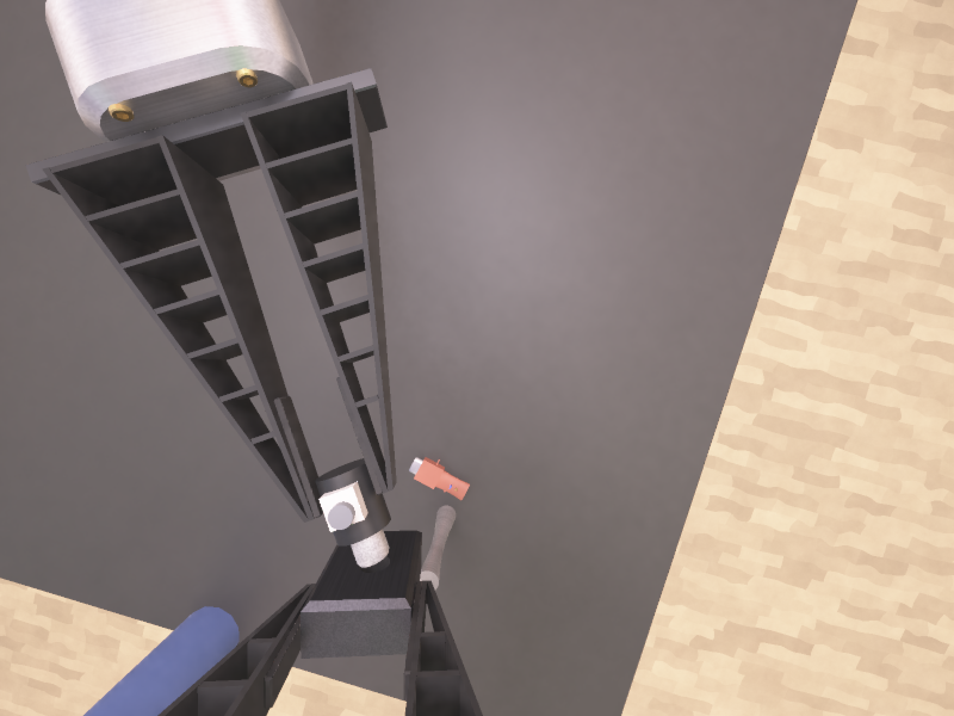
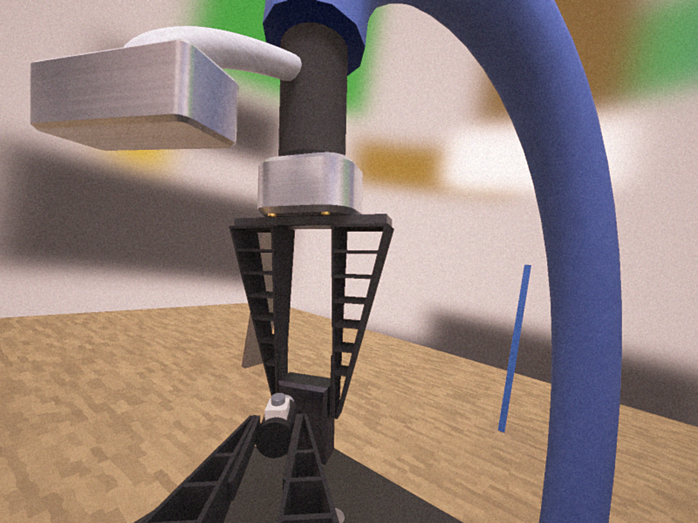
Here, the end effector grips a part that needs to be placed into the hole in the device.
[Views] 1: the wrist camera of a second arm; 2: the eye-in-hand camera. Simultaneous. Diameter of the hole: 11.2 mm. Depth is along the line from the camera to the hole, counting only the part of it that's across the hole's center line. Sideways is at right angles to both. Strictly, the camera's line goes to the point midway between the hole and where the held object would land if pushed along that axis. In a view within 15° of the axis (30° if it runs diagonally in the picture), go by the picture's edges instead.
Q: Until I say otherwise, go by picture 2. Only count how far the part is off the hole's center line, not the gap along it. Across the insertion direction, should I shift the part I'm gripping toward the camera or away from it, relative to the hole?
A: I should shift it away from the camera.
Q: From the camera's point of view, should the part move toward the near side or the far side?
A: Toward the far side.
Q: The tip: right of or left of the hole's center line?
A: left
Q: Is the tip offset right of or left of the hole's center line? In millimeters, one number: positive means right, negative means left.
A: -11.7
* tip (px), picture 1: (374, 558)
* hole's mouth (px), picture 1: (374, 563)
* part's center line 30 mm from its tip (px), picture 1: (343, 470)
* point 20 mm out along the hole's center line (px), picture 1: (374, 509)
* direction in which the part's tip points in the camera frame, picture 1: [0.33, 0.94, 0.00]
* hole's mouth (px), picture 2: (297, 419)
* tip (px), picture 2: (285, 402)
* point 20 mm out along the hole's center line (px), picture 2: (280, 438)
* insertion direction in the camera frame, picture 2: [0.29, 0.02, 0.96]
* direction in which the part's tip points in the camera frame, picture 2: [-0.06, -0.07, 1.00]
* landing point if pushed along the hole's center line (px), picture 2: (294, 394)
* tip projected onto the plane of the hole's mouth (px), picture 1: (374, 589)
